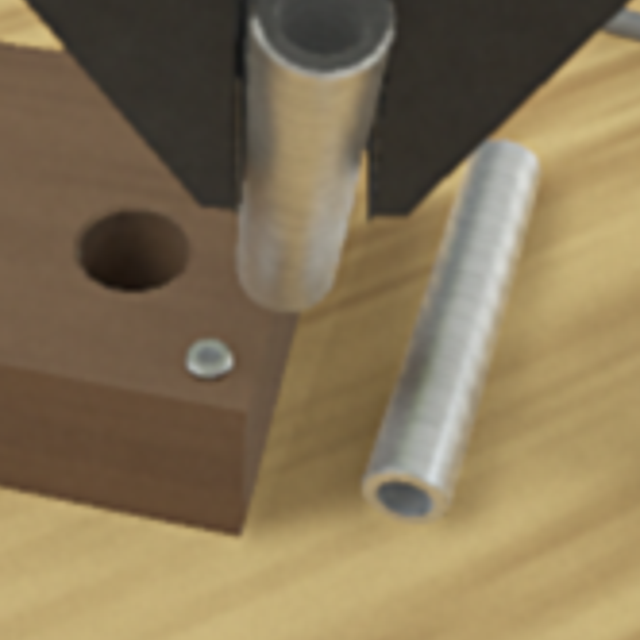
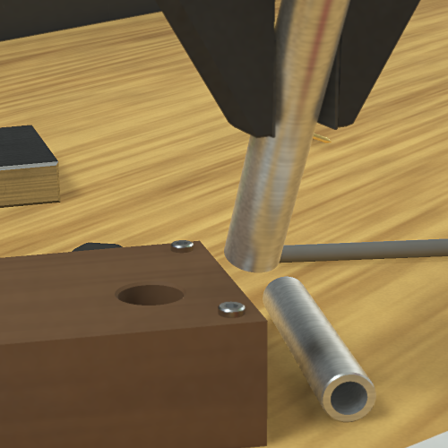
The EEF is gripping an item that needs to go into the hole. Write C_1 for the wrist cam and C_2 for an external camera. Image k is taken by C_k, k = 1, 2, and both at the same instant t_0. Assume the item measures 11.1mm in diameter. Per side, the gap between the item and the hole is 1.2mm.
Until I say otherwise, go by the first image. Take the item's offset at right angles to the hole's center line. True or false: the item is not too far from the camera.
True
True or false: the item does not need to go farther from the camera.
False
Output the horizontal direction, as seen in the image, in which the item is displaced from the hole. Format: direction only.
right
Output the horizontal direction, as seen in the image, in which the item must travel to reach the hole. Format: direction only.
left
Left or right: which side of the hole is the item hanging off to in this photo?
right
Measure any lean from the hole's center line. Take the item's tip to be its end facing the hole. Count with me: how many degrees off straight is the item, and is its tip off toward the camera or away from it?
22.5 degrees, away from the camera.
